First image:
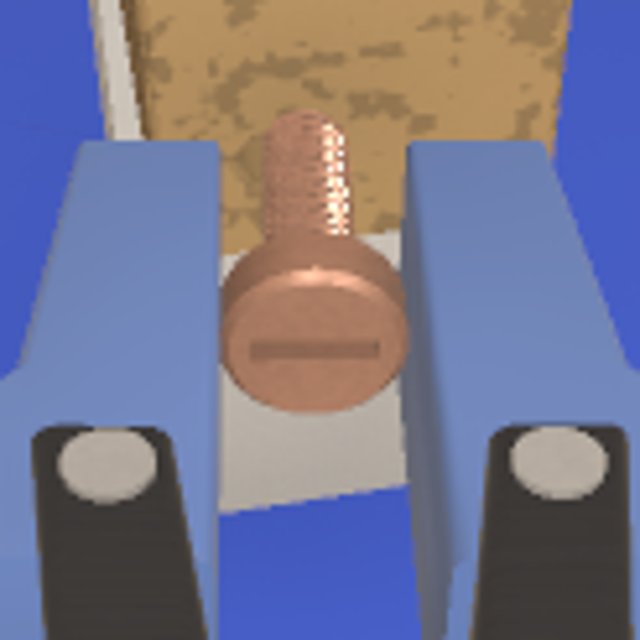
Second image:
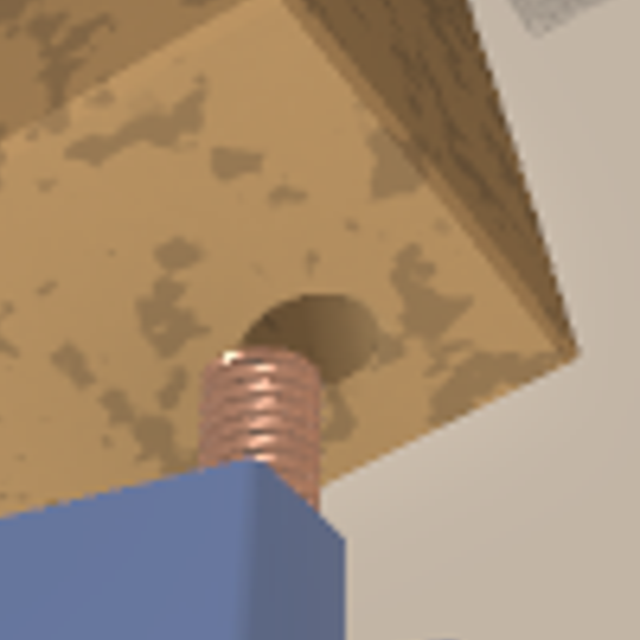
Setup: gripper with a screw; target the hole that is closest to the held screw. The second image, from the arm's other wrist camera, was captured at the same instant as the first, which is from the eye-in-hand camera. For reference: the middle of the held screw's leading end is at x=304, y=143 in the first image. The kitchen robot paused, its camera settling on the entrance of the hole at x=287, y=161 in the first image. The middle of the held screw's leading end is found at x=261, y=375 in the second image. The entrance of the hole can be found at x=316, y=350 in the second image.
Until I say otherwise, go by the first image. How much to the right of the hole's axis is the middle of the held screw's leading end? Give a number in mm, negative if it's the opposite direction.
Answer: 1

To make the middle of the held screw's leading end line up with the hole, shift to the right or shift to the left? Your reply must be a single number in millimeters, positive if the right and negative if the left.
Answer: -1

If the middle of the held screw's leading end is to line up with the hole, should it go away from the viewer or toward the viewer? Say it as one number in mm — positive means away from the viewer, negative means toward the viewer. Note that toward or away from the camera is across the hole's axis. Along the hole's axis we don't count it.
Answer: 2

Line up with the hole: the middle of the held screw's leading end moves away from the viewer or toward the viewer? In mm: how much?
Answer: 2 mm away

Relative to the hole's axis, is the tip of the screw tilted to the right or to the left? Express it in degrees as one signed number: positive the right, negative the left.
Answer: 6

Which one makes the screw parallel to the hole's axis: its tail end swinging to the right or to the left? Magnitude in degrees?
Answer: 6° right

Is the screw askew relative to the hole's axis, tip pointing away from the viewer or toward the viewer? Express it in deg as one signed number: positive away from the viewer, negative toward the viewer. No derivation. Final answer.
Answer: 15

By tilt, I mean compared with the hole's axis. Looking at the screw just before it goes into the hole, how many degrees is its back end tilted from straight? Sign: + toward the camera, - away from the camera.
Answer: +15°
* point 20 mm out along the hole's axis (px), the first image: x=340, y=396
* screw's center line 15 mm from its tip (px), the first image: x=311, y=280
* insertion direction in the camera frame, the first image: [-0.15, -0.74, 0.66]
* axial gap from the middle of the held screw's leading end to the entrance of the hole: 1 mm
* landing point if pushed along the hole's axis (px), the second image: x=258, y=362
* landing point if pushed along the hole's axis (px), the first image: x=302, y=133

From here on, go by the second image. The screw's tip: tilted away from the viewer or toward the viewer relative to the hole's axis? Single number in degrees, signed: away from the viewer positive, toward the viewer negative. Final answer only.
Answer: -13
